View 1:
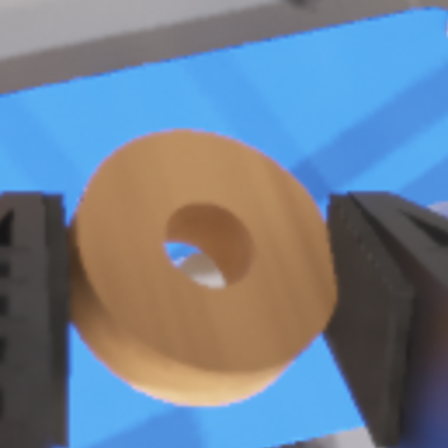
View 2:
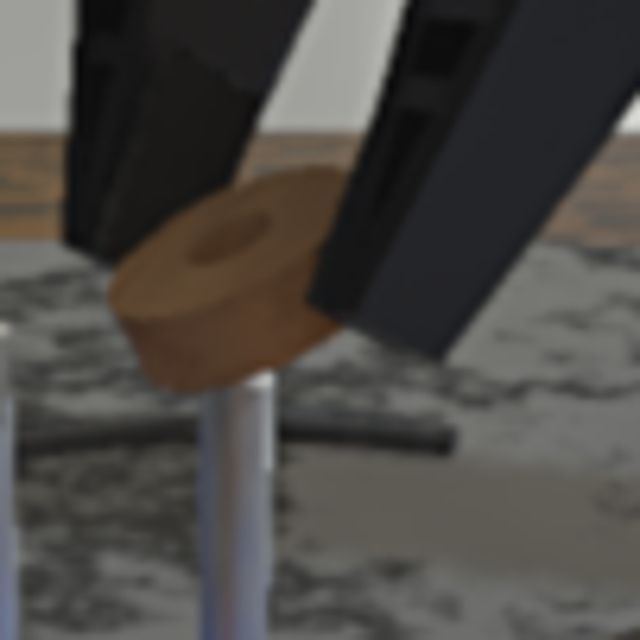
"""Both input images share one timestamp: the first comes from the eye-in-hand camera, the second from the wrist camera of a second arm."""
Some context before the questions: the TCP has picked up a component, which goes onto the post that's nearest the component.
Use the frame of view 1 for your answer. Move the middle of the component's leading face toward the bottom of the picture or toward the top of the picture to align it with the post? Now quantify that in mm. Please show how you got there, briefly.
Leading end at (182, 282), post at (206, 284)
Gap along the axis ≈ 7.5 mm
Pushed straight on, it lands at (174, 284)
Its miss has a component of 0.6 px toward the bottom of the picture
Scale that way ≈ 8.82 px/mm
Offset = 0.6 / 8.82 = 0.1 mm
=> up, 0.1 mm

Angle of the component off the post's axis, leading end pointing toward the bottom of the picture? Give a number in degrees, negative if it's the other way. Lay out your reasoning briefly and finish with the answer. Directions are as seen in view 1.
Leading end at (182, 282)
10 mm back along its center line: (212, 239)
If it were straight, that would be at (195, 280)
The difference has a component of 41.2 px toward the top of the picture
At about 10.03 px/mm, that's 41.2 / 10.03 = 4.1 mm
Its rear end leans asin(4.1 / 10) = 24° that way, so its leading end points toward the bottom of the picture
=> 24

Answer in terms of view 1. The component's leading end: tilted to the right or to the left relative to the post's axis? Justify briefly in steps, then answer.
Leading end at (182, 282)
10 mm back along its center line: (212, 239)
If it were straight, that would be at (195, 280)
The difference has a component of 20.2 px to the right
At about 9.95 px/mm, that's 20.2 / 9.95 = 2.0 mm
Its rear end leans asin(2.0 / 10) = 12° that way, so its leading end points to the left
=> left
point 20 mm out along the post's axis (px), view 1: (237, 278)
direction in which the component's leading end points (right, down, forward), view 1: [-0.20, 0.56, 0.81]
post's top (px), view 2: (237, 377)
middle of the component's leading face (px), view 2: (265, 314)
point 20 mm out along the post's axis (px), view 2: (241, 188)
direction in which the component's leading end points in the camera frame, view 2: [0.44, 0.77, 0.47]
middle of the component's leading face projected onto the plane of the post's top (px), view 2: (264, 384)
